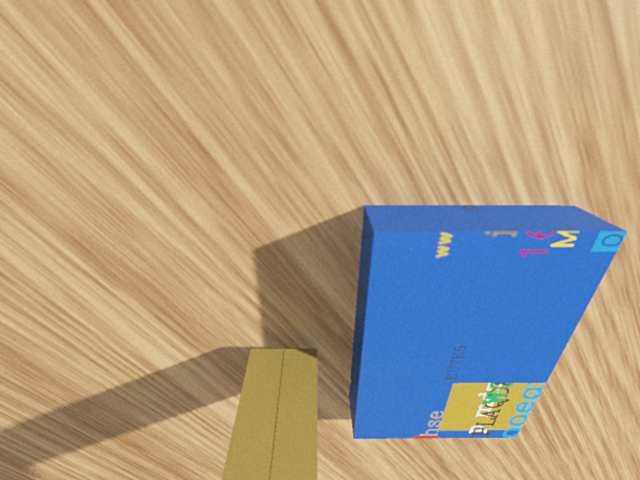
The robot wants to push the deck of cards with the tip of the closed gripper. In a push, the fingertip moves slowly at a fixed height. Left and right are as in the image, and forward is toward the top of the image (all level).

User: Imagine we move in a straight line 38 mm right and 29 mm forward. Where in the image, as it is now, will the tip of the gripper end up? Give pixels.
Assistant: [401, 298]

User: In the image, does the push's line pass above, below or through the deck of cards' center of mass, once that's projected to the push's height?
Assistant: Above it

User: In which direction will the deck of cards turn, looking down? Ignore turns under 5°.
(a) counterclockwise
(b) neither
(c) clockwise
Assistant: c

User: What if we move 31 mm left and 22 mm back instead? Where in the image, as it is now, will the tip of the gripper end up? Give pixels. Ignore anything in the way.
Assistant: [209, 401]

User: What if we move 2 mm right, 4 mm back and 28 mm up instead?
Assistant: [283, 450]

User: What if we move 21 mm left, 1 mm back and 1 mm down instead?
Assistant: [228, 363]
